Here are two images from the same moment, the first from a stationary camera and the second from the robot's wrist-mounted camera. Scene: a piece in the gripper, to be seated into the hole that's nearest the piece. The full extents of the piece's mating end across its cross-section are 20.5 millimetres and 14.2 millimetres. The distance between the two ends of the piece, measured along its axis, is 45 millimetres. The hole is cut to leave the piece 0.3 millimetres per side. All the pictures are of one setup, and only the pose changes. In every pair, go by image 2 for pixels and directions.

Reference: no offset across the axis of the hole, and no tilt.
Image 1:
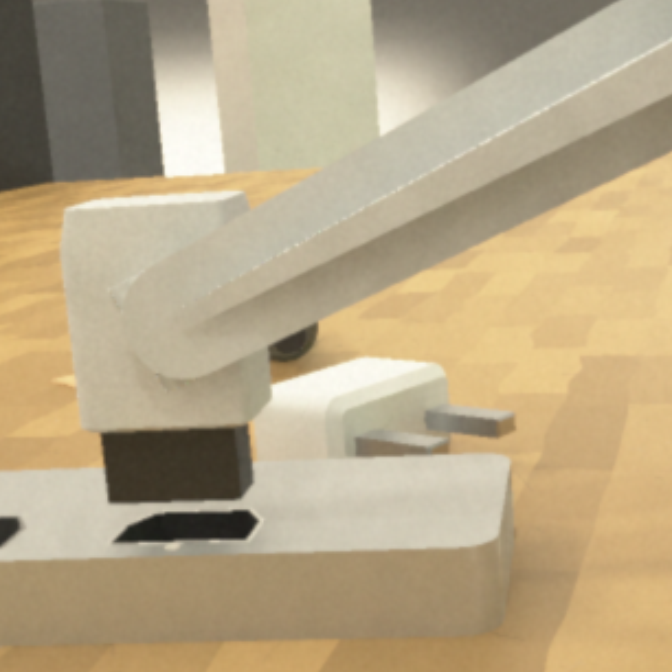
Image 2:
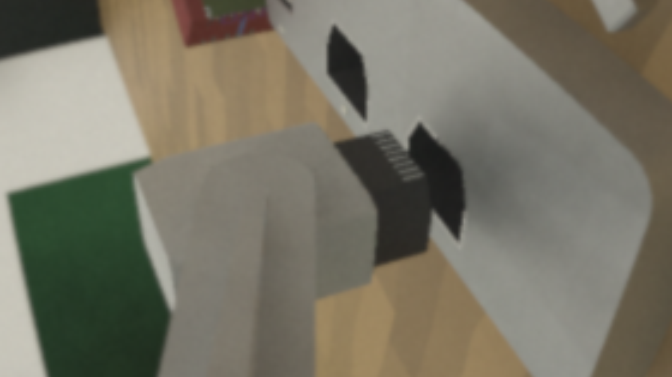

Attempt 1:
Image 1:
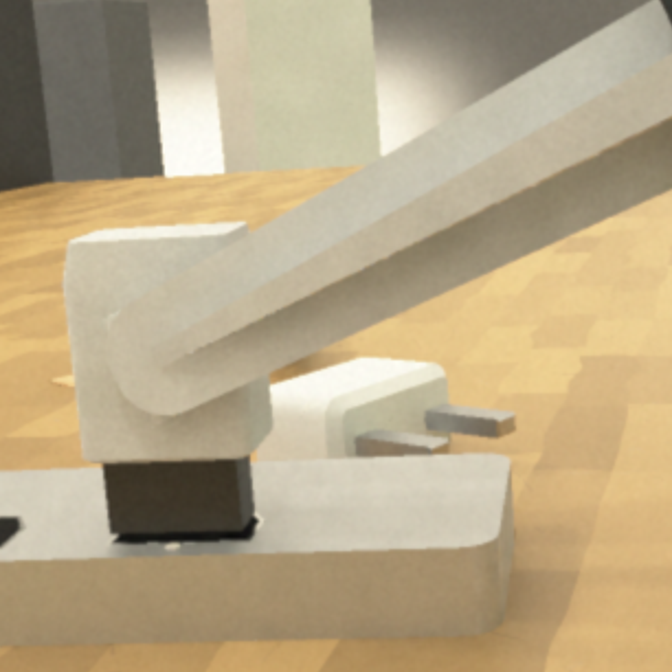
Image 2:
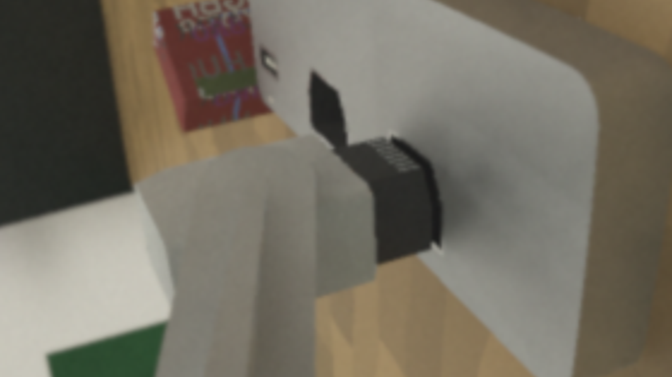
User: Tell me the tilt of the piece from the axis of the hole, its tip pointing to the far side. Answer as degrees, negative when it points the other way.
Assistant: 0.2
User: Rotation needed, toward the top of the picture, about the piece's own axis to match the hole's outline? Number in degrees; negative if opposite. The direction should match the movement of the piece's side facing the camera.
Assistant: 0.0
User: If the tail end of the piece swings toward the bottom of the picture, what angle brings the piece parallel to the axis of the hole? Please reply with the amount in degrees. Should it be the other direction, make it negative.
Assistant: -0.1
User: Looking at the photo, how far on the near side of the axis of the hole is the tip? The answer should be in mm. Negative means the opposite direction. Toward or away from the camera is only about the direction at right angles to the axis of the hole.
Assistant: 0
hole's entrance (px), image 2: (411, 186)
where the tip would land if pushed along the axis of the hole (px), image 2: (411, 186)
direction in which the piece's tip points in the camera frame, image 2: [0.91, -0.25, 0.32]
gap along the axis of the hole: 1 mm
